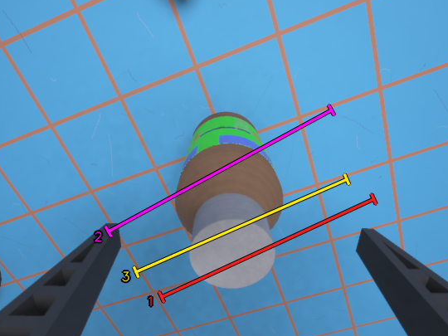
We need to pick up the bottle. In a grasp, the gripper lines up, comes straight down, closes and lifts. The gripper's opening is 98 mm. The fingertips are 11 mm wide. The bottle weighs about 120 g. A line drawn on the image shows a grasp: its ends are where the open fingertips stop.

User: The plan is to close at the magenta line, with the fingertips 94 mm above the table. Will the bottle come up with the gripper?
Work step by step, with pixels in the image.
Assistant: Open fingertips: (108, 231) and (331, 110)
Way in: clear.
The fingers overlap it by 24 mm from their tips.
They meet a corner or a slope.
That's too steep for friction to hold.
Answer: No
